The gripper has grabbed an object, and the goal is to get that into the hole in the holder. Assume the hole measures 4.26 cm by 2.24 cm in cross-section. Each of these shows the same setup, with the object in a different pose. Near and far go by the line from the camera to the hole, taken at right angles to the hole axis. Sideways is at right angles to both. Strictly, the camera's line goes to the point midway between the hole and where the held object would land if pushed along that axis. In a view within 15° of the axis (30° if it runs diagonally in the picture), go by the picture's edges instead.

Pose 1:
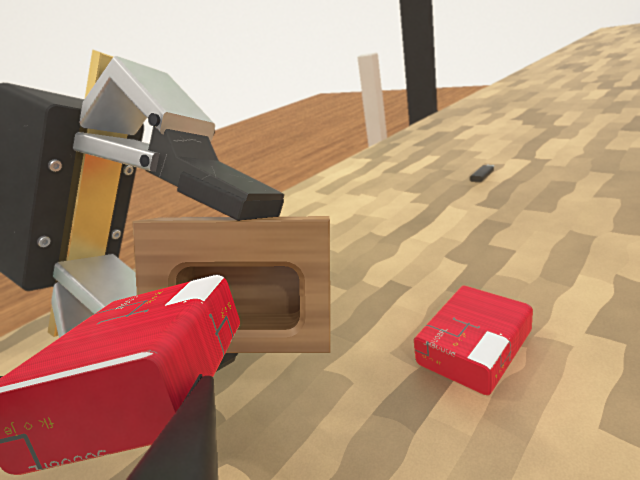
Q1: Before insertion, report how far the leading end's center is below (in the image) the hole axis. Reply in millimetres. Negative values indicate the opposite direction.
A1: 1.9
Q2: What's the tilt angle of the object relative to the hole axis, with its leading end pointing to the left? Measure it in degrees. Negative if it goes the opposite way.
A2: 0
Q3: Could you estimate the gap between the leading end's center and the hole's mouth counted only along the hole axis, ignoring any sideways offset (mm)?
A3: 11.8 mm

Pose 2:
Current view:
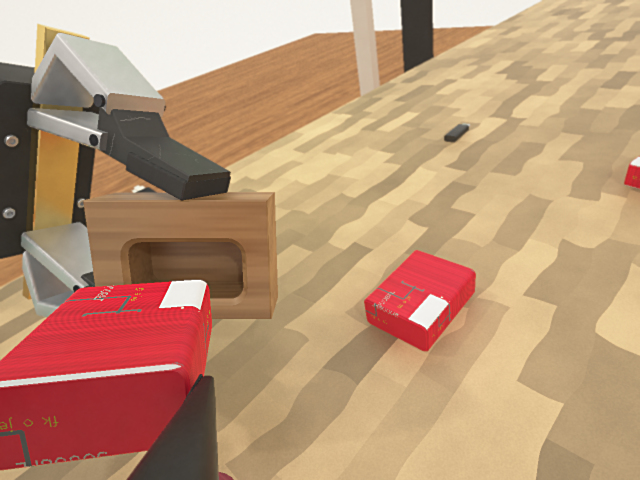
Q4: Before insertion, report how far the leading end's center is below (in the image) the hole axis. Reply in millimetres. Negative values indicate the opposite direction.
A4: 3.8
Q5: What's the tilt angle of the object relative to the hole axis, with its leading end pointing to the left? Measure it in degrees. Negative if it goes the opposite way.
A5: 11
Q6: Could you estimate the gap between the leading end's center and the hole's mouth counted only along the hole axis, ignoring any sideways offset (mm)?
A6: 27.1 mm

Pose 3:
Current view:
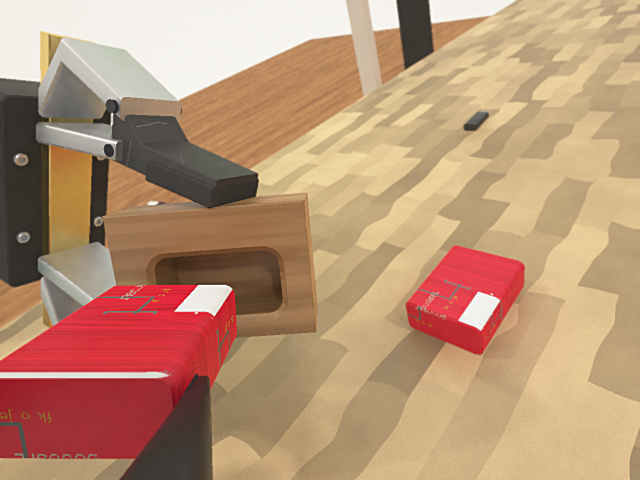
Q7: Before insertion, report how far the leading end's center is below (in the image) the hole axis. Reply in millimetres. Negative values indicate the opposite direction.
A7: 4.2
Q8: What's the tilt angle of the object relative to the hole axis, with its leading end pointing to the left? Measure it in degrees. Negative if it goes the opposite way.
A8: 0
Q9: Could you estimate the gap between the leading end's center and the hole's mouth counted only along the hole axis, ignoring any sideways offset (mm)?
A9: 11.6 mm

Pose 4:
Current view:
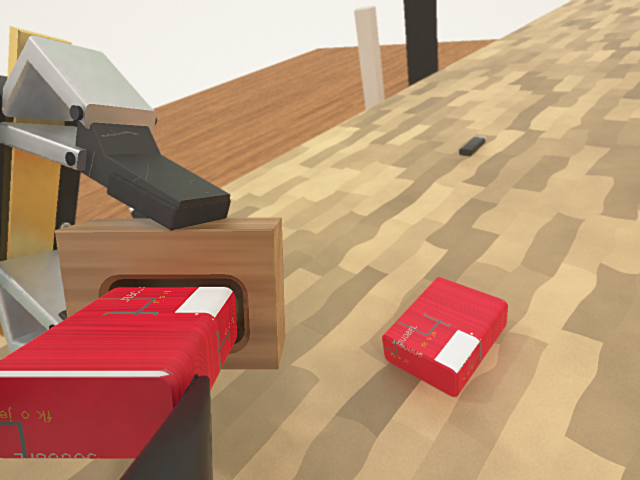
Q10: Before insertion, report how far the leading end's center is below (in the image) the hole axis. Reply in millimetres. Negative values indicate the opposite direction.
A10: 0.0
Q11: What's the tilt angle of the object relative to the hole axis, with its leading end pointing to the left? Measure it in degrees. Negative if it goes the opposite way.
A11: 0
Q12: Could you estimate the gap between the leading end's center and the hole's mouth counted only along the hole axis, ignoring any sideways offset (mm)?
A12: 0.2 mm

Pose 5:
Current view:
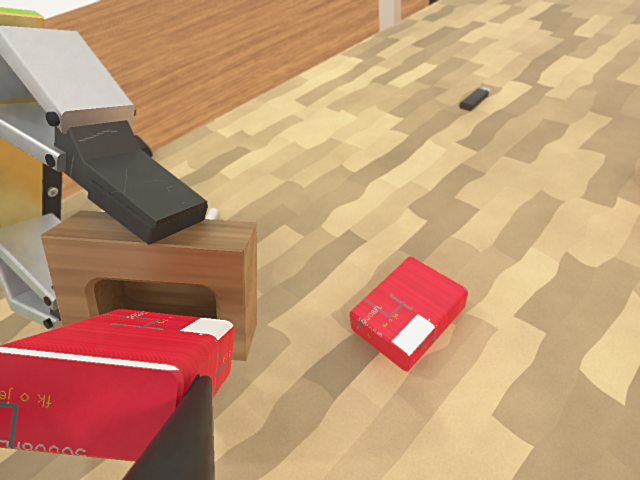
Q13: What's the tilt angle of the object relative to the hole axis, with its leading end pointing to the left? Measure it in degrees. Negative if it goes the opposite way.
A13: -12
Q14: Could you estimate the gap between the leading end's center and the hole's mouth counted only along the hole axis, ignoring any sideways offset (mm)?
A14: 15.9 mm

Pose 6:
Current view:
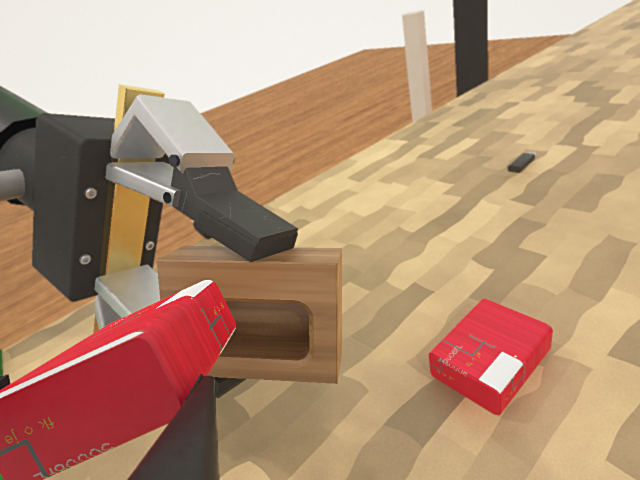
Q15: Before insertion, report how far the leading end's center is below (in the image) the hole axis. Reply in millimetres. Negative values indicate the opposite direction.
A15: -10.7
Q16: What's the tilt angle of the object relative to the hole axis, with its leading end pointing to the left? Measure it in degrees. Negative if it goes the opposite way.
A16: 8
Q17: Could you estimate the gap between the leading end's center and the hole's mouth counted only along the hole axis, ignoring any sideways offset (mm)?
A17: 22.4 mm

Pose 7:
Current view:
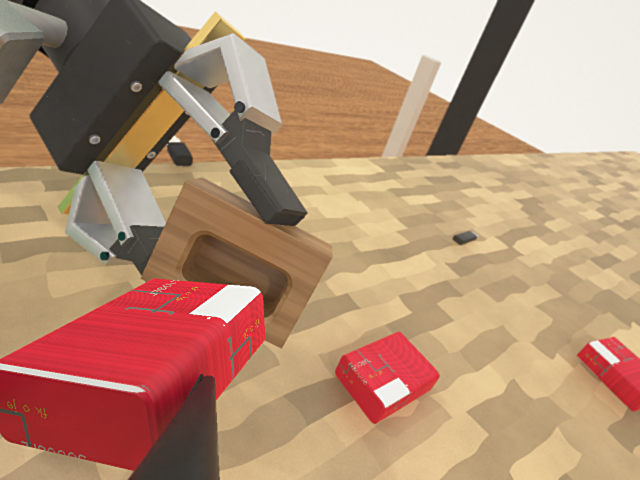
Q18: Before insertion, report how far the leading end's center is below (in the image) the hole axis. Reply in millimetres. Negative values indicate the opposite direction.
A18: -3.1
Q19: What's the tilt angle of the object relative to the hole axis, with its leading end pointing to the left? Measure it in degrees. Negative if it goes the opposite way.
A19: -14
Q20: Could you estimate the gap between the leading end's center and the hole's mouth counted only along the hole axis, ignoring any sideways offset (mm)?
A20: 43.4 mm

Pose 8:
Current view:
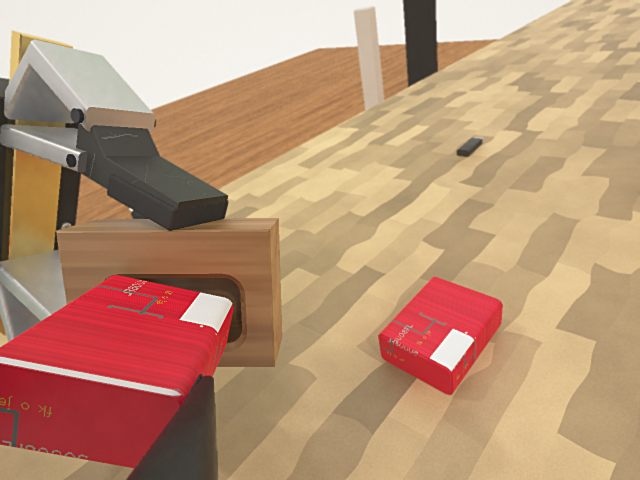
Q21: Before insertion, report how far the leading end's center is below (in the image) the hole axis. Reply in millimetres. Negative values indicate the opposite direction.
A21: -1.1
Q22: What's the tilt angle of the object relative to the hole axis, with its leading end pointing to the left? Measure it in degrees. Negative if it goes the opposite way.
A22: 2
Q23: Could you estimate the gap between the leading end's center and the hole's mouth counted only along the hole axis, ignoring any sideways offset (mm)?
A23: 2.8 mm
